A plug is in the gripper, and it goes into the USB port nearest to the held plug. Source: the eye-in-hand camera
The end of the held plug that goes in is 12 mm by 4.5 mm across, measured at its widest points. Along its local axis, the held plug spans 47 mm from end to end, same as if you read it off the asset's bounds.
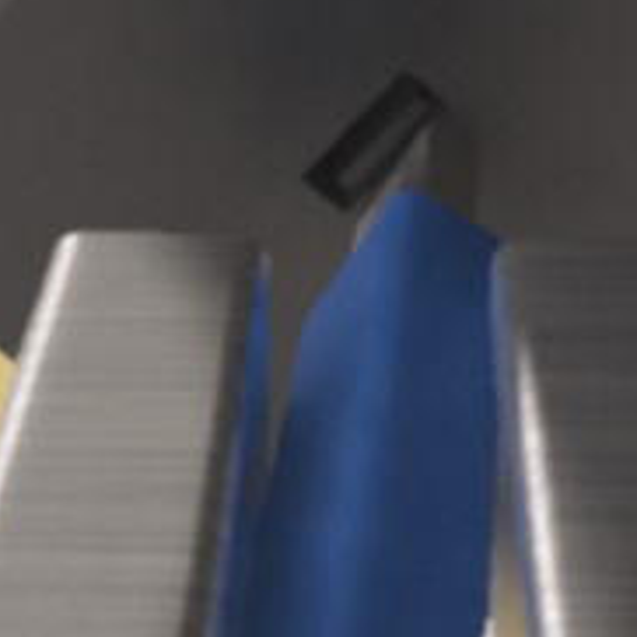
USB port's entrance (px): (375, 142)
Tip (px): (419, 185)
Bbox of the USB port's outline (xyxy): [298, 68, 452, 215]
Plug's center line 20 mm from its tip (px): (392, 370)
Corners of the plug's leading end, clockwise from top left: (433, 113), (483, 142), (405, 255), (356, 226)

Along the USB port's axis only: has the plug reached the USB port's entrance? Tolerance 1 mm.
Yes
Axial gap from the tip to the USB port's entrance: 0.9 mm
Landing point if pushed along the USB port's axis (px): (418, 178)
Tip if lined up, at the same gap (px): (375, 148)

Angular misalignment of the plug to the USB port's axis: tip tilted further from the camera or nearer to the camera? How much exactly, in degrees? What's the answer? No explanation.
0.9° nearer

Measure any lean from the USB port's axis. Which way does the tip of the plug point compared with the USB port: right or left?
Right

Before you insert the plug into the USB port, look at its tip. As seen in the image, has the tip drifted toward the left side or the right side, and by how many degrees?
The right side, 7.7 degrees

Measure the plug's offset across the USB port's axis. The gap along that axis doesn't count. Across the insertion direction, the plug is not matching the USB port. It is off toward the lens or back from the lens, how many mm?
Back from the lens, 3.4 mm.

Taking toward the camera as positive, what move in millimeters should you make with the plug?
3.4 mm

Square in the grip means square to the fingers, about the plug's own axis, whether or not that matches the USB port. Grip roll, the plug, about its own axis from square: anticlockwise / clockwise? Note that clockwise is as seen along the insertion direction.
Clockwise

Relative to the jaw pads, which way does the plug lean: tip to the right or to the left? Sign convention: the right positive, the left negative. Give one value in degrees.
6.0

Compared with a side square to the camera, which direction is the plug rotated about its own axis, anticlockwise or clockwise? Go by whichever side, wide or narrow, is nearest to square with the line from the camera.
Clockwise

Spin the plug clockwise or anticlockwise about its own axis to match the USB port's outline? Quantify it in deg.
11.7° clockwise

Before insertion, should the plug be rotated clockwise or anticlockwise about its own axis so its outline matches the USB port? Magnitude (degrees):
11.7° clockwise
